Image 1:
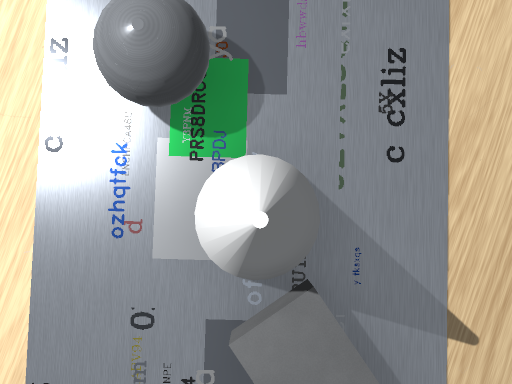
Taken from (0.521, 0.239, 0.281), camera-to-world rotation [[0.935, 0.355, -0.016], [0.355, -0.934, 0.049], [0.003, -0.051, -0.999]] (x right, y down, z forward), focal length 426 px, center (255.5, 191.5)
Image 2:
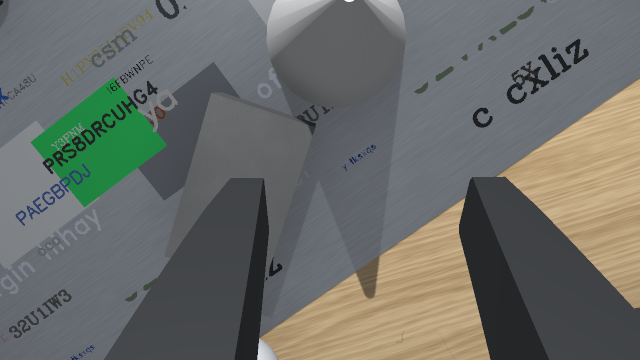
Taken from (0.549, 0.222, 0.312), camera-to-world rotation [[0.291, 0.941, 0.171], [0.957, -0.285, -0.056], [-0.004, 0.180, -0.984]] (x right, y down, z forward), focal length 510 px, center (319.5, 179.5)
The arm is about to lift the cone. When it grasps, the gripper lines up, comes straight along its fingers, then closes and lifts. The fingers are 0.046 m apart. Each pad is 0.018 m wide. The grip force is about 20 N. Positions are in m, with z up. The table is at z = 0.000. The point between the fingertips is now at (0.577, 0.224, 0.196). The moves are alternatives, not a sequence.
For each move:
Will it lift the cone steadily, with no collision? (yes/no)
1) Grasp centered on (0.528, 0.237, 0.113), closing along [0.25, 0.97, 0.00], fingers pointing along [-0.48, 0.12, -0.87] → yes
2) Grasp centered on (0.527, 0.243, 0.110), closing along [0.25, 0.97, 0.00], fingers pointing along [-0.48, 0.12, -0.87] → yes
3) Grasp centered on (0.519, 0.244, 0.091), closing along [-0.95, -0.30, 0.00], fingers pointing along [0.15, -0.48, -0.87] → yes
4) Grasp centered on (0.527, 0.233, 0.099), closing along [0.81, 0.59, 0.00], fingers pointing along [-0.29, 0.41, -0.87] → yes
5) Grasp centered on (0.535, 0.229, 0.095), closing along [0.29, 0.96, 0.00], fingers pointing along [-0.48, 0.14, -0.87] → no
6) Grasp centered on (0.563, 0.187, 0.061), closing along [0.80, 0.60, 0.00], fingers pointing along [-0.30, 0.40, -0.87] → no
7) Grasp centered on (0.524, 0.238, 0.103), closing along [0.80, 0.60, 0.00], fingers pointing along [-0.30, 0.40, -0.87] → yes
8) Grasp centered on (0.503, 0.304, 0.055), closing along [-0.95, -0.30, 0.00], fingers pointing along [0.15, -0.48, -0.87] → no
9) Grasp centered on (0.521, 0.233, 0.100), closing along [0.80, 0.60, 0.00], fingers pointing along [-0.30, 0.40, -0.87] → yes
